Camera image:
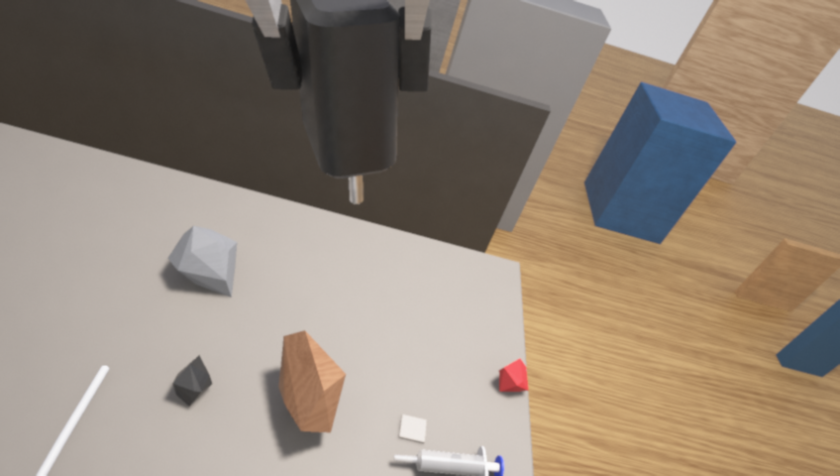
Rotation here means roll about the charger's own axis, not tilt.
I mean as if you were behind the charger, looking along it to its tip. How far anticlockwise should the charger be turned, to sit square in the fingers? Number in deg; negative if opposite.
-19
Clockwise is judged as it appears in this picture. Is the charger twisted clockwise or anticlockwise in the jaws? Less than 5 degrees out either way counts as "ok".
Anticlockwise
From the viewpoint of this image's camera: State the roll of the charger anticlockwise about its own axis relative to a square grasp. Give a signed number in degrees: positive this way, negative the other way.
19
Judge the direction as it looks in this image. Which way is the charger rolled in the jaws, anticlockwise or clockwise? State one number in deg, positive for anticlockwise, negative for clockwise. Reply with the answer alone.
19
